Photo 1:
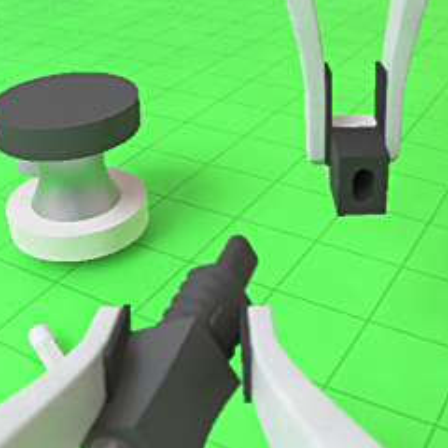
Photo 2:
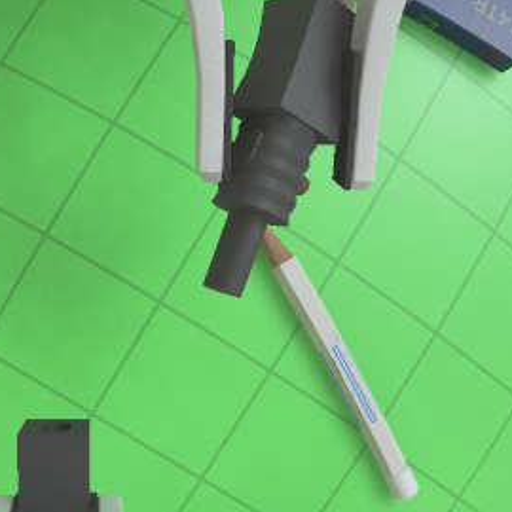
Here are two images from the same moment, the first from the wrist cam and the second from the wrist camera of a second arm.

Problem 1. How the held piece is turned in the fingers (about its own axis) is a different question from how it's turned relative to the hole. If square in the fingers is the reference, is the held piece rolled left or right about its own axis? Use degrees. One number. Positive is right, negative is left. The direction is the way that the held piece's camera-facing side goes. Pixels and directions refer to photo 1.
-31
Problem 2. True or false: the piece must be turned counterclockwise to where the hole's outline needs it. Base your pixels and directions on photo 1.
False
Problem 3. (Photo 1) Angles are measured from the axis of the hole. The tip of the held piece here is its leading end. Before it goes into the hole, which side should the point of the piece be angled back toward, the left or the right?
It should be angled back toward the left.
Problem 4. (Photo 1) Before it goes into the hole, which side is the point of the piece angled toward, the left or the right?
It's angled toward the right.
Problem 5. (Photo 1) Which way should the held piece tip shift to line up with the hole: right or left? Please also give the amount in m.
Right, 0.0288 m
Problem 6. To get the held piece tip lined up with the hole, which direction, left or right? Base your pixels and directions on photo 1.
Right
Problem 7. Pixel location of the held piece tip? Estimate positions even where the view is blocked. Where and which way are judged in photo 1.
(244,250)
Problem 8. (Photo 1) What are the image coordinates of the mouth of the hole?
(363,186)
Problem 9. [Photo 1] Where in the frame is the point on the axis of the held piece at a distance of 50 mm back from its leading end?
(147,430)
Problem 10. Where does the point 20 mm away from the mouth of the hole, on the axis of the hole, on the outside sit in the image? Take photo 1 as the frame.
(378,233)
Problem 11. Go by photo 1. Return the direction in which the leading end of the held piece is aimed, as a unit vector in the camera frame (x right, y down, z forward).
[0.33, -0.56, 0.76]
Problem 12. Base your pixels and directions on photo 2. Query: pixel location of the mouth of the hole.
(55,426)
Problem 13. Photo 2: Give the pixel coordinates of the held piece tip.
(221,291)
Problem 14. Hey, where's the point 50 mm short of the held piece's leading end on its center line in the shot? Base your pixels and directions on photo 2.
(308,46)
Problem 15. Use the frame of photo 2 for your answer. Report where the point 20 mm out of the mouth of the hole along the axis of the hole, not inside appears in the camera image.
(54,314)
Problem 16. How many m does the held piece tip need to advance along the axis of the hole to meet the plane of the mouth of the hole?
0.0242 m
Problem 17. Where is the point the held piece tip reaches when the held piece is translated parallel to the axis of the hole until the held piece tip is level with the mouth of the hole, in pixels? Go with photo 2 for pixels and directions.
(218,427)
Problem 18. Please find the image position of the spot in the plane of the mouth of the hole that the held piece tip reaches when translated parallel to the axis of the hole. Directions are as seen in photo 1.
(241,191)
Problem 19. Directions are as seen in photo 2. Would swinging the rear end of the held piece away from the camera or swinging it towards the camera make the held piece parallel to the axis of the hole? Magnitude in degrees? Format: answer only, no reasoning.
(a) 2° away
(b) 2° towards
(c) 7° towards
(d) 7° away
b
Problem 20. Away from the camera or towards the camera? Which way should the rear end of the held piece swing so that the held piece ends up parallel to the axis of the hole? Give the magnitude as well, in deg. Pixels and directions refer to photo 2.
Towards, 2°
